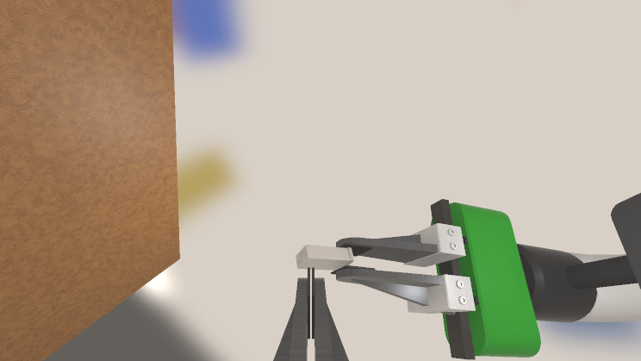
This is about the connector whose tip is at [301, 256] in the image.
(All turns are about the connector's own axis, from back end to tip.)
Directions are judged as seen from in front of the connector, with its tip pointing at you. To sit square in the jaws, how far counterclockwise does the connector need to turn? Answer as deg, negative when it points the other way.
-16

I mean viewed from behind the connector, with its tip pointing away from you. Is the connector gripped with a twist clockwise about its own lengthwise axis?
Yes
